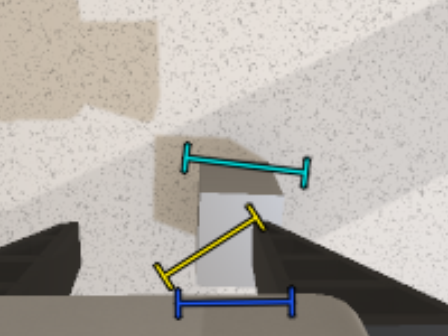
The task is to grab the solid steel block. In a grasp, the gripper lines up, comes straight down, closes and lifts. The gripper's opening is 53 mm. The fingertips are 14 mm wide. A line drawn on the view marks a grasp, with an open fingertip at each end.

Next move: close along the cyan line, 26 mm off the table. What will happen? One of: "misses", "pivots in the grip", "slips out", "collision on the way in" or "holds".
holds
